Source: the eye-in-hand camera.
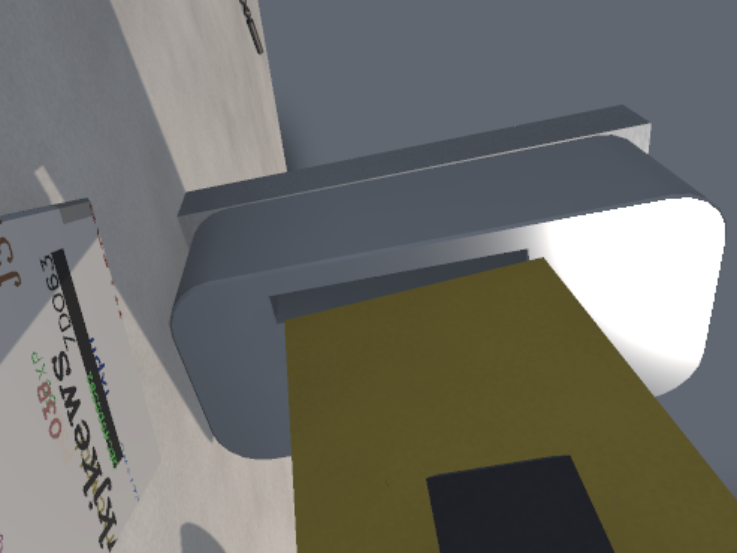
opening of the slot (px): (398, 288)
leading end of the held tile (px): (414, 302)
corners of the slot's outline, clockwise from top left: (269, 297), (527, 250), (527, 280), (277, 325)
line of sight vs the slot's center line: 35 degrees
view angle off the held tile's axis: 37 degrees
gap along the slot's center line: 4 mm
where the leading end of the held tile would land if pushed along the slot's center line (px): (410, 289)
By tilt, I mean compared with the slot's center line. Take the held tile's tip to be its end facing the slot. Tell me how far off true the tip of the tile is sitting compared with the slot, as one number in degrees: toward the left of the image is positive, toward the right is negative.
3°
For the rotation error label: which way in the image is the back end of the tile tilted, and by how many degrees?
Right, 3°
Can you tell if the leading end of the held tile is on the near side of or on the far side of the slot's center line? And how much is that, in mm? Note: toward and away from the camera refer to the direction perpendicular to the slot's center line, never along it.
far side, 1 mm
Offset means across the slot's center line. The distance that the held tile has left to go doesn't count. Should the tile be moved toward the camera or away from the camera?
toward the camera
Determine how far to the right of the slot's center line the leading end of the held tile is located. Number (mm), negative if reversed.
2
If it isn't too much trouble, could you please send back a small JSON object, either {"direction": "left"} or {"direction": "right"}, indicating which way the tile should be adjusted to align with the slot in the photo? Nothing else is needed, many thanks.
{"direction": "left"}
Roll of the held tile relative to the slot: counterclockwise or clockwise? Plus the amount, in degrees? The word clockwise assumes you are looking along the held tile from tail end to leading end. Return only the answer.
counterclockwise, 2 degrees
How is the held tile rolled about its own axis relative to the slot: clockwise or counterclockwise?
counterclockwise
